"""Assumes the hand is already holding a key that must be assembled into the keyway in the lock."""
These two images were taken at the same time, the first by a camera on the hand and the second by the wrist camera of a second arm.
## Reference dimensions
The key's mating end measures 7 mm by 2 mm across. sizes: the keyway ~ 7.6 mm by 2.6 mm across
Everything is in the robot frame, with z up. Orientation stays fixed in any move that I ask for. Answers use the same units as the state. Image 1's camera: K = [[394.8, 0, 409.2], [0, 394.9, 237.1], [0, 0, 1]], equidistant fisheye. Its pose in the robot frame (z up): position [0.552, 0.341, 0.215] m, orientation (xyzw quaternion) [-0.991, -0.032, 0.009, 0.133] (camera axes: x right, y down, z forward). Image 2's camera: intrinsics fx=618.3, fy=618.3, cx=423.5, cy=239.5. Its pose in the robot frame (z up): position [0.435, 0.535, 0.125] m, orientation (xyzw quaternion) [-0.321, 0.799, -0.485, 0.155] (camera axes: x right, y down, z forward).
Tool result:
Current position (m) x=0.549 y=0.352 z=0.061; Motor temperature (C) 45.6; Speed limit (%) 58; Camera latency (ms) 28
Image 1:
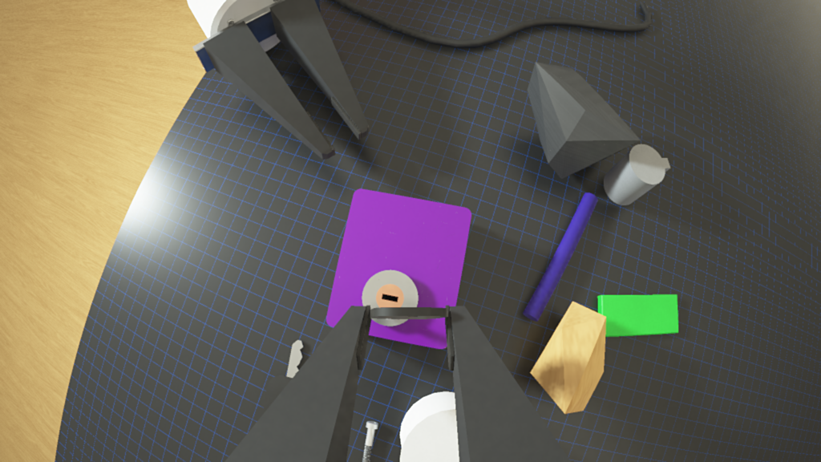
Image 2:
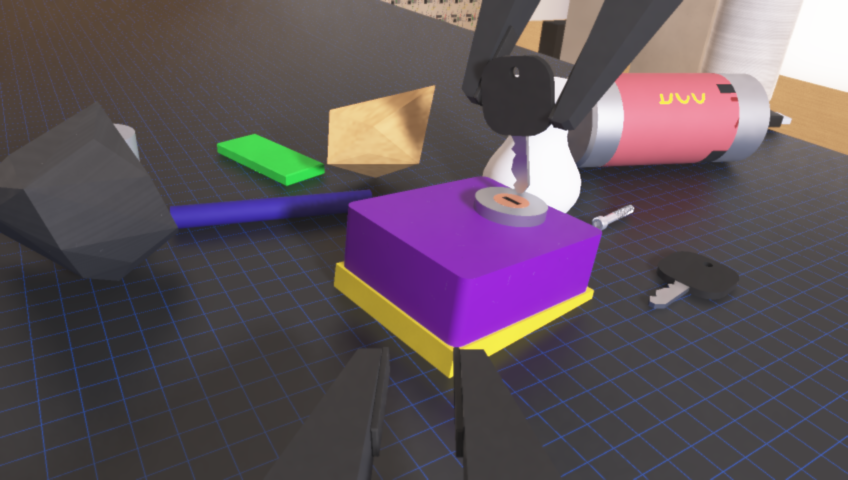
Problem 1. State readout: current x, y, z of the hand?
x=0.549 y=0.352 z=0.061
